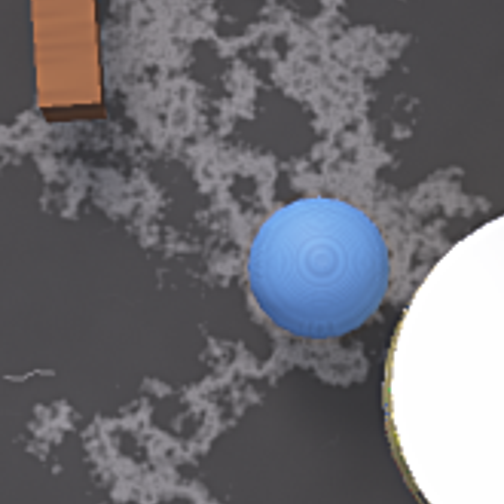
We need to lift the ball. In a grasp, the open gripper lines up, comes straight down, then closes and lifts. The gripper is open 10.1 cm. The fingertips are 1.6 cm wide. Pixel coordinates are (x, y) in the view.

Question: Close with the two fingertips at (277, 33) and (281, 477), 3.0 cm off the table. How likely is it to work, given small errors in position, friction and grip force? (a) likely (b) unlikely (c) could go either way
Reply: b
